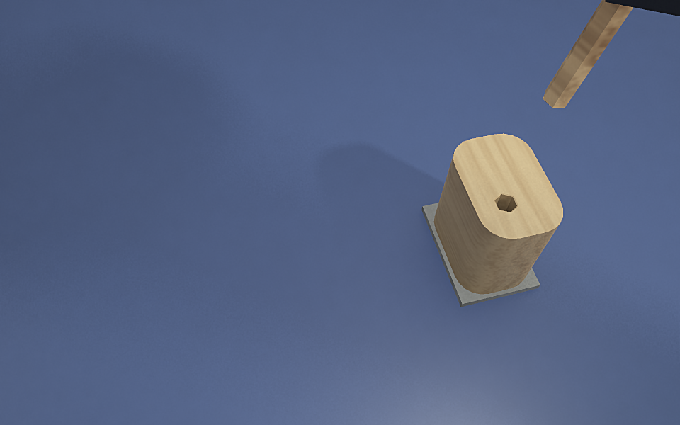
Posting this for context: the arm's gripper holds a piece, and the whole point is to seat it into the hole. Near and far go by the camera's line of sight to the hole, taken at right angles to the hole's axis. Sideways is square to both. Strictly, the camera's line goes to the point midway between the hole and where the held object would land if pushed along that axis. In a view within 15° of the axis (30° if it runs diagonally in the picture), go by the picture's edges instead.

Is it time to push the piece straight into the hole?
Not yet. Tilt the piece's tail end 6° to the left and 5° toward the viewer, pivoting on its tip. Roll it 22° clockwise, as seen from its tail end. Then push it straight in.

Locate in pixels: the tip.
(554, 99)

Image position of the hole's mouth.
(506, 202)

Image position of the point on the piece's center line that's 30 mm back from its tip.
(612, 11)

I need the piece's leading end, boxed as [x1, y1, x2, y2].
[542, 91, 566, 108]

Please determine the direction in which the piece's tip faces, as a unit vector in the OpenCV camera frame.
[-0.16, 0.55, 0.82]

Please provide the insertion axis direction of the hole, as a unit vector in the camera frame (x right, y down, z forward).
[-0.03, 0.54, 0.84]

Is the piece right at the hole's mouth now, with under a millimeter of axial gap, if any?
no

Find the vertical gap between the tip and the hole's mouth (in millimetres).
52 mm

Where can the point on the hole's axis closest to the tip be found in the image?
(554, 100)

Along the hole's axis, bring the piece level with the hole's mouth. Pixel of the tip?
(505, 202)
